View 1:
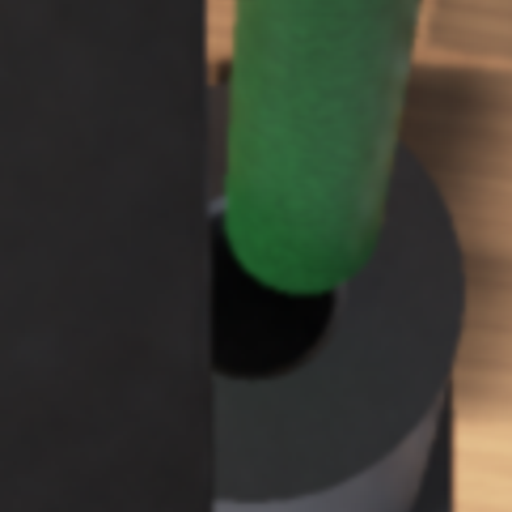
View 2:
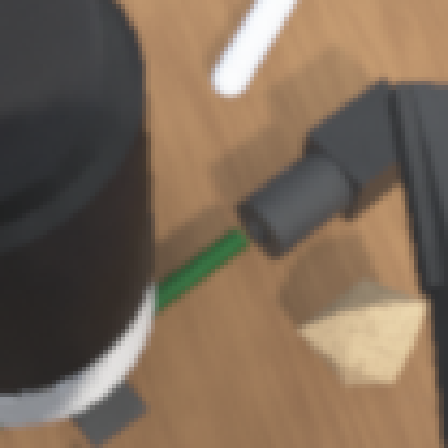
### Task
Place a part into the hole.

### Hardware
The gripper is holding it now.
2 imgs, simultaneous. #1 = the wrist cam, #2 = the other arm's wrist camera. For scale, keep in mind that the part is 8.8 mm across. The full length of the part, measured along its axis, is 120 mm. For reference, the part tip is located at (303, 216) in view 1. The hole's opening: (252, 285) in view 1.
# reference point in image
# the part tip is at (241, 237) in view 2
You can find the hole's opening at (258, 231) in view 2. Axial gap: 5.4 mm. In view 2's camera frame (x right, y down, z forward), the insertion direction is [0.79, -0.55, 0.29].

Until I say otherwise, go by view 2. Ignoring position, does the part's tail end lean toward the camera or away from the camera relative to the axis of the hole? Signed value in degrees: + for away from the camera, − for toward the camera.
0

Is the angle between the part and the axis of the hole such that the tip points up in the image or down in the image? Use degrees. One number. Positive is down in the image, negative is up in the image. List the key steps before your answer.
Tip at (241, 237)
30 mm back along its center line: (173, 287)
If it were straight, that would be at (173, 287)
The difference has a component of 0.0 px down in the image
At about 2.96 px/mm, that's 0.0 / 2.96 = 0.0 mm
Its tail end leans asin(0.0 / 30) = 0° that way
Answer: 0

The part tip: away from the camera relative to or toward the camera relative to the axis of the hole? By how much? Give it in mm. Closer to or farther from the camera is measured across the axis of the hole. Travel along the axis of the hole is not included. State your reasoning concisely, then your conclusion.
View 2: tip at (241, 237), hole at (258, 231)
View 1: tip at (303, 216), hole at (252, 285)
Let g be the gap along the axis, d the offset away from view 2's camera, and s the offset downward in view 2
s ≈ -1.9 mm
In view 2 it looks 6.2 mm out along the axis: 0.94 g + 0.35 d = 6.2
In view 1 it looks 4.0 mm out along the axis: 0.28 g + 0.93 d + 0.24 s = 4.0
Solving: g = 5.4 mm, d = 3.2 mm
Answer: away, 3.2 mm

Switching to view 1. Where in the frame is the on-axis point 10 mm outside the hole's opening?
(255, 232)

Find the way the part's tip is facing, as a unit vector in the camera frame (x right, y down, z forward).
[-0.04, 0.47, 0.88]

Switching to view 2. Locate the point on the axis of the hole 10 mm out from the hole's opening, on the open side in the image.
(236, 247)

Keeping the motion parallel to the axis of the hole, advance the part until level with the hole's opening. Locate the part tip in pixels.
(252, 228)

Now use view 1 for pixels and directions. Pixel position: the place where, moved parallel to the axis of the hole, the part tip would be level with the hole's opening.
(300, 245)

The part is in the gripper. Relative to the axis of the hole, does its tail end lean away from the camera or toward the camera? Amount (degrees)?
0°
